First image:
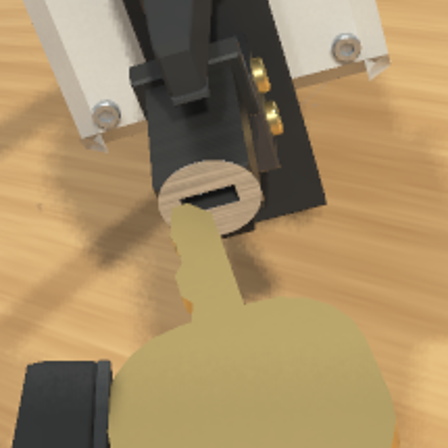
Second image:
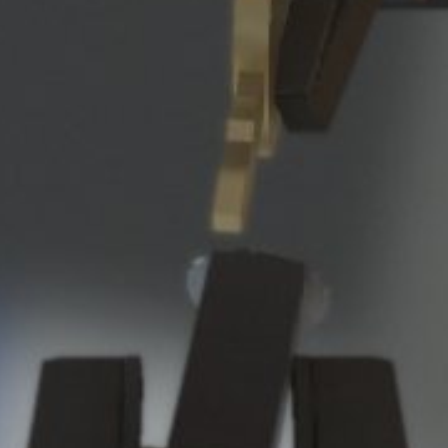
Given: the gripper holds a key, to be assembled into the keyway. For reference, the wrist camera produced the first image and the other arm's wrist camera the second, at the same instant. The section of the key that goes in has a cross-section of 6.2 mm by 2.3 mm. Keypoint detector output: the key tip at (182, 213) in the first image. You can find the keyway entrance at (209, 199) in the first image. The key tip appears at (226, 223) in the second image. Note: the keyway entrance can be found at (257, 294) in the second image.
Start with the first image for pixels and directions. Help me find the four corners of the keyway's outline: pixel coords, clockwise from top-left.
(179, 198), (234, 183), (240, 200), (186, 215)
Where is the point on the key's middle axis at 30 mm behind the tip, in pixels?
(244, 409)
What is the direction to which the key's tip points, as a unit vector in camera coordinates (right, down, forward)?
[-0.20, -0.71, 0.67]
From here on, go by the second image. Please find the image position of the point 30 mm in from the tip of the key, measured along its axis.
(263, 27)
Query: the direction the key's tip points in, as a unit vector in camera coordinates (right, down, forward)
[-0.13, 0.76, -0.64]
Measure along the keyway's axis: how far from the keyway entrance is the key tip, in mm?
5 mm
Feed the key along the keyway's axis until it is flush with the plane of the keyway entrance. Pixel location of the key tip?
(216, 269)
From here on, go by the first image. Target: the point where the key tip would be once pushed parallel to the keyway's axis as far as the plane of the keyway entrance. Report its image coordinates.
(179, 184)
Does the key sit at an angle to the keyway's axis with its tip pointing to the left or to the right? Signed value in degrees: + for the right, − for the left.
-7.5
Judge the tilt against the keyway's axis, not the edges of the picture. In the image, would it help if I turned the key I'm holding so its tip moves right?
Yes
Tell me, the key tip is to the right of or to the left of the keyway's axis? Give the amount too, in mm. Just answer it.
left, 3 mm
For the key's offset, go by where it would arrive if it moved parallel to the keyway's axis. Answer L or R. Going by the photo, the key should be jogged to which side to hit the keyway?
R
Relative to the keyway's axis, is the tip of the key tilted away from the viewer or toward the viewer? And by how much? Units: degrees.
away, 4.4°
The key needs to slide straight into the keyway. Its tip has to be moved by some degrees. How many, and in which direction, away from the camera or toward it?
4.4 degrees, toward the camera.
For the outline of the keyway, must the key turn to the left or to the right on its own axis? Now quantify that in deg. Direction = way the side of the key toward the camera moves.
left, 2.9°
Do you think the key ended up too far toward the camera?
Yes
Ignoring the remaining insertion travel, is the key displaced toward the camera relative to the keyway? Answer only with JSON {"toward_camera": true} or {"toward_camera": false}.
{"toward_camera": true}
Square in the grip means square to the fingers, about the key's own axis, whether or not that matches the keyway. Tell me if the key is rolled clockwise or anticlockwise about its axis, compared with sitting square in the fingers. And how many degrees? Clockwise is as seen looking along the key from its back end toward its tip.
anticlockwise, 14.8°
